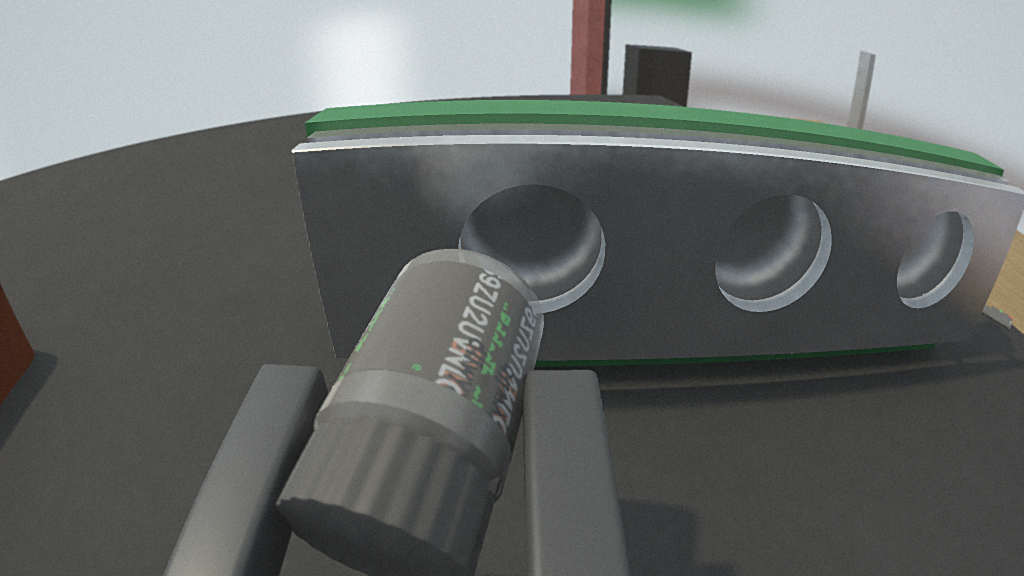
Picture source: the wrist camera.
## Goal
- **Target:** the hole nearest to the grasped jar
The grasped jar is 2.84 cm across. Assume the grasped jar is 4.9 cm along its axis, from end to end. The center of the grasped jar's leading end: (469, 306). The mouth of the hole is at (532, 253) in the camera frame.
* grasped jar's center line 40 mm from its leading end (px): (393, 495)
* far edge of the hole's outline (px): (529, 313)
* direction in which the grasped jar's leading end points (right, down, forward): [0.21, -0.62, 0.76]
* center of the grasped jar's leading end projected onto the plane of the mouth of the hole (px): (479, 226)

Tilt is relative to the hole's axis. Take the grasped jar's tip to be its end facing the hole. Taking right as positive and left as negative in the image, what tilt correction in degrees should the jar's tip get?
-12°

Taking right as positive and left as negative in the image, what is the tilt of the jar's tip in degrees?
12°

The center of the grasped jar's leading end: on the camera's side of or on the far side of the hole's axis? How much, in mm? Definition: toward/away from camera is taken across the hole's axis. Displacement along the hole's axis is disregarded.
camera's side, 7 mm

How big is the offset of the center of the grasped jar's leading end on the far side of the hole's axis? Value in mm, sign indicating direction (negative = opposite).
-7

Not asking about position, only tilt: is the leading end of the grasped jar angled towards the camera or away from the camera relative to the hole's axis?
towards

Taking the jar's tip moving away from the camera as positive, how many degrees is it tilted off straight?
-7°
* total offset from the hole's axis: 15 mm
